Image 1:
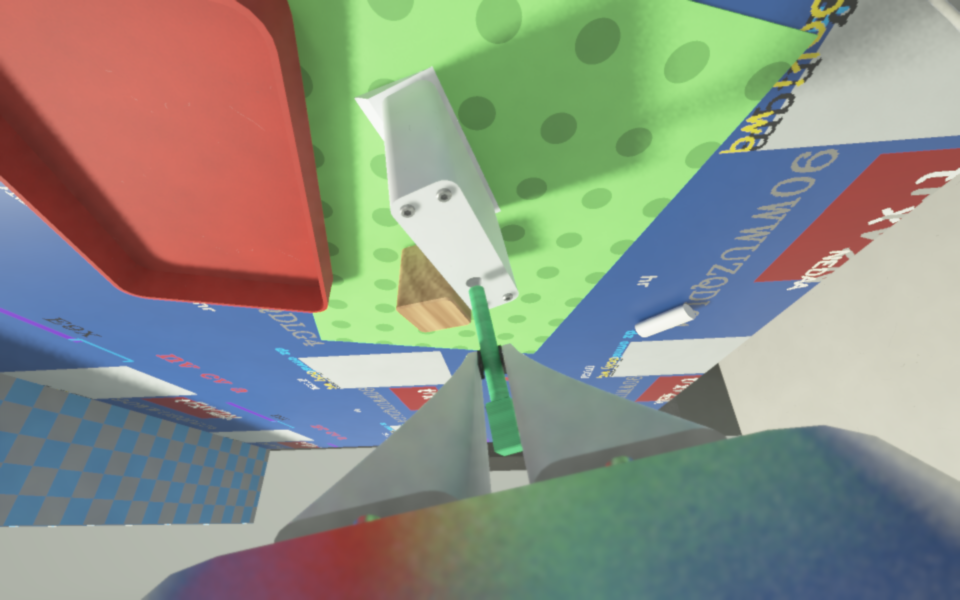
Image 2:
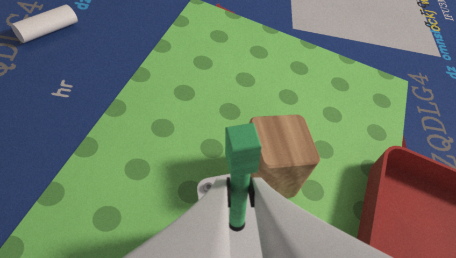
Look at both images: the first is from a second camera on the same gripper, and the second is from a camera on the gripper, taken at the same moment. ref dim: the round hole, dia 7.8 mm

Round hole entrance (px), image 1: [474, 282]
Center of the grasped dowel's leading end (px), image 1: [476, 290]
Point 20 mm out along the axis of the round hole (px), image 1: [483, 321]
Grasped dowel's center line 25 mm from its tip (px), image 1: [487, 341]
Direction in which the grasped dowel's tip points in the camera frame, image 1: [-0.19, -0.82, 0.53]
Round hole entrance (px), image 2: [236, 223]
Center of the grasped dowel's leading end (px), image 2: [236, 219]
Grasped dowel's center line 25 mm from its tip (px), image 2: [238, 195]
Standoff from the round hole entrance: 4.4 mm
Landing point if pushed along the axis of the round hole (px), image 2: [236, 223]
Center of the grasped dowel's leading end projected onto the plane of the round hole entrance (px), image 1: [474, 282]
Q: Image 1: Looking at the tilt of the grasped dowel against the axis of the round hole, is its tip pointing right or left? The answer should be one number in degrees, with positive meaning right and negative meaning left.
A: 0
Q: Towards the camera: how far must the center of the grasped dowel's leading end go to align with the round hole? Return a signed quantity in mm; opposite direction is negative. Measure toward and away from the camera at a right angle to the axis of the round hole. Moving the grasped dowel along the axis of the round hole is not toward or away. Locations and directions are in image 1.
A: 0.0
